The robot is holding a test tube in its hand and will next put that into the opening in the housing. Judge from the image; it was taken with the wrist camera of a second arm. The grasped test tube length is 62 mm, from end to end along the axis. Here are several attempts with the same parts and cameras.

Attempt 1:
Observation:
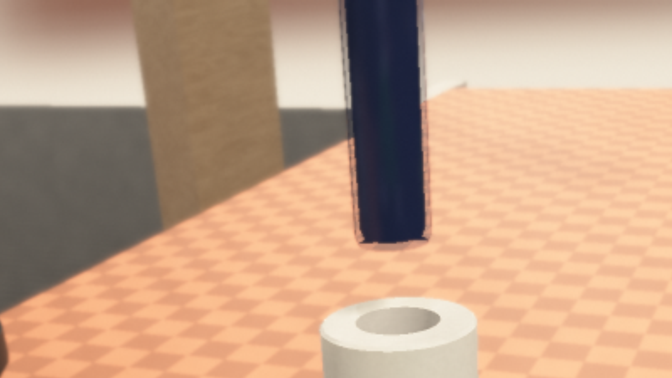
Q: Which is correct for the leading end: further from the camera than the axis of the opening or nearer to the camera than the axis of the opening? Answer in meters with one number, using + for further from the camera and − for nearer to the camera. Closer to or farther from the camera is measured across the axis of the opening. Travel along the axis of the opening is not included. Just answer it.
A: 0.0000
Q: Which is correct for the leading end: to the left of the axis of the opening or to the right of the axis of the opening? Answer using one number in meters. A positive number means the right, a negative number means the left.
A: 0.0000
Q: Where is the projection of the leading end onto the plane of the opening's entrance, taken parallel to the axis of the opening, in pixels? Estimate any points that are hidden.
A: (397, 320)

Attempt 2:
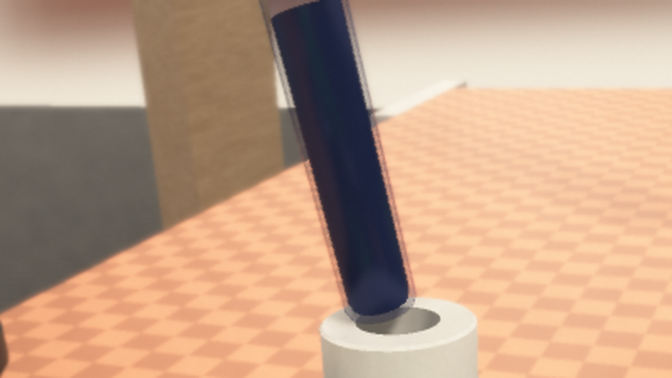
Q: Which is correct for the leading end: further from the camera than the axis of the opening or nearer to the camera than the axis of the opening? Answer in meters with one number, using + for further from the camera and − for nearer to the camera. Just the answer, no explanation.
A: 0.0021
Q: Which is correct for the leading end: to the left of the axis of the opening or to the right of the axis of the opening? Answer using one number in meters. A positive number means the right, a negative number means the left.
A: -0.0018
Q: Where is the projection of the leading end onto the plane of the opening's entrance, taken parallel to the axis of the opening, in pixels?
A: (382, 315)

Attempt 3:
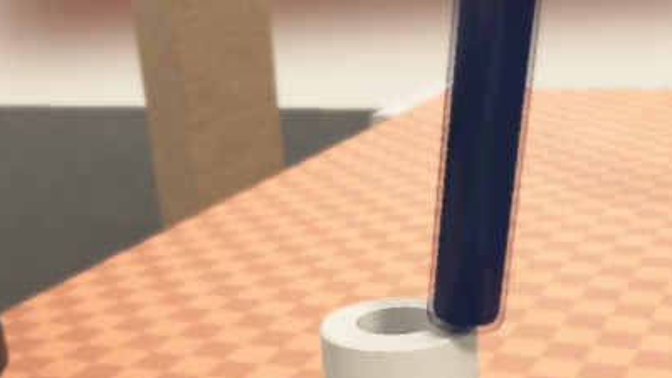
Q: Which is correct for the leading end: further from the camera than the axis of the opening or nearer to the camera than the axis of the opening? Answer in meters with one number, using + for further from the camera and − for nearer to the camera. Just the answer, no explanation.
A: -0.0040
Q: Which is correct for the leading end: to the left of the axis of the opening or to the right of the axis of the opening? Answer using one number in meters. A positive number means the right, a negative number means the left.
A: 0.0077
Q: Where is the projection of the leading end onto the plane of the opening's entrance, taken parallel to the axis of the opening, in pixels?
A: (464, 328)

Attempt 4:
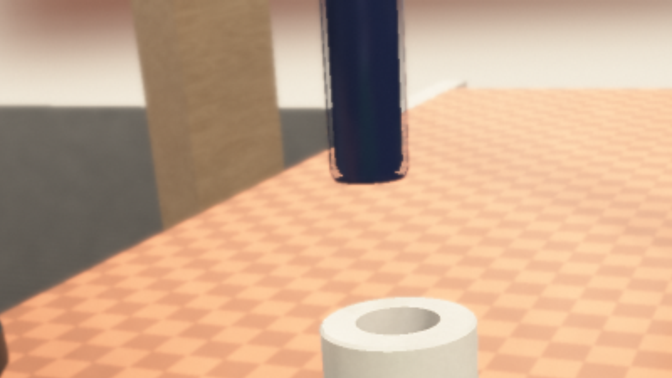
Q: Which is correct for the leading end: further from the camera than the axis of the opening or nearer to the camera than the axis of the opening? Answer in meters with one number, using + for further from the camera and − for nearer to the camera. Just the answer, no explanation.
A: 0.0001
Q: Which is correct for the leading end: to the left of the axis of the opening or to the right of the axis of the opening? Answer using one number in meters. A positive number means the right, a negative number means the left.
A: -0.0023
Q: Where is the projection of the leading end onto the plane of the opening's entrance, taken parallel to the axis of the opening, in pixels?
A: (378, 321)

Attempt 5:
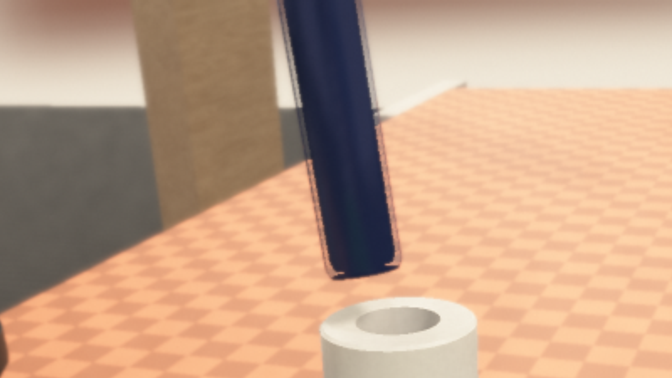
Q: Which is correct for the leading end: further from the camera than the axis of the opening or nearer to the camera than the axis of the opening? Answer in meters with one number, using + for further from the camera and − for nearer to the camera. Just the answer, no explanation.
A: -0.0025
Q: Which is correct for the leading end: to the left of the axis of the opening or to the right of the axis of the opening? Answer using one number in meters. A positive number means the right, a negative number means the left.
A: -0.0034
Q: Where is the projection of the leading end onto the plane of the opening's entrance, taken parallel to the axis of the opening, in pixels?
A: (368, 329)

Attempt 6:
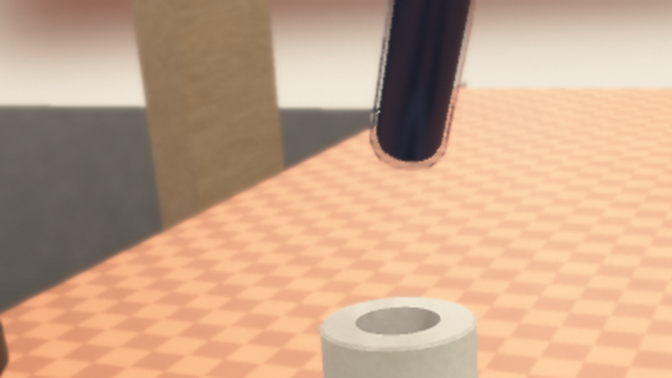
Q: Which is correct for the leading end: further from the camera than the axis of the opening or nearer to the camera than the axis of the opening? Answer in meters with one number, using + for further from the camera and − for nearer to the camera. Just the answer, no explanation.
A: 0.0040
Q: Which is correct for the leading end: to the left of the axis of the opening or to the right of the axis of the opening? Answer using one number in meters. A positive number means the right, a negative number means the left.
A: 0.0021
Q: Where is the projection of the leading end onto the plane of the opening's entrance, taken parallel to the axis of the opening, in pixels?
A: (414, 308)

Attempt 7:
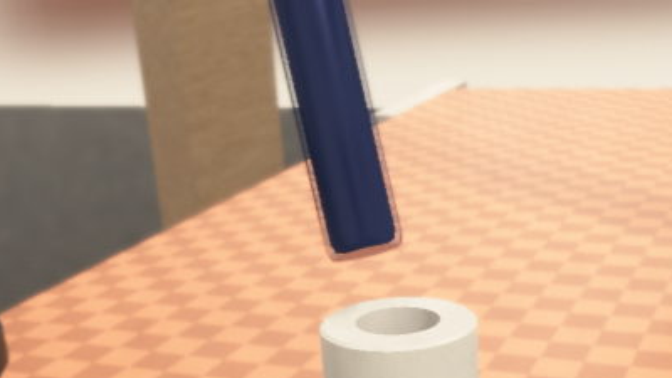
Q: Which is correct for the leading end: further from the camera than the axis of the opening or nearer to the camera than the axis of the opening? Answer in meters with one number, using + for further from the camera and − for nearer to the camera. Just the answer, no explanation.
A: -0.0024
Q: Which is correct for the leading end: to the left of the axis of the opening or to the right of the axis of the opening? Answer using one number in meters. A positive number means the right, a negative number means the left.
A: -0.0031
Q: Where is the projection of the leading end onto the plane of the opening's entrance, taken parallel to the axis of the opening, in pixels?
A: (371, 328)

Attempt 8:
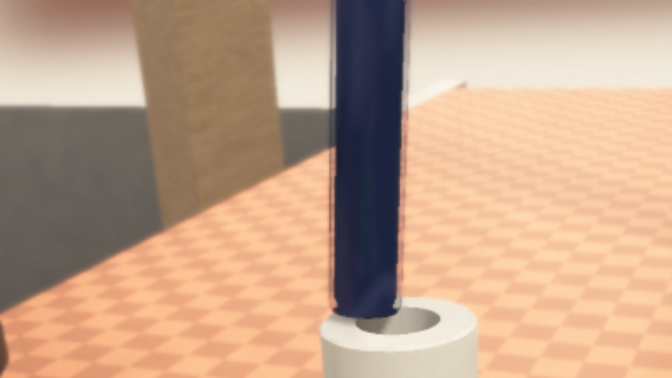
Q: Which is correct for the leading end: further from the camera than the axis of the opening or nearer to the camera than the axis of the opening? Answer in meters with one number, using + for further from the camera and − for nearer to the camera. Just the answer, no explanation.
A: 0.0025
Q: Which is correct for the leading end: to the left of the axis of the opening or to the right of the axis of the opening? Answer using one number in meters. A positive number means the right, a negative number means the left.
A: -0.0038
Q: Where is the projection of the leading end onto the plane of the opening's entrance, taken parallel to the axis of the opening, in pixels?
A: (365, 315)
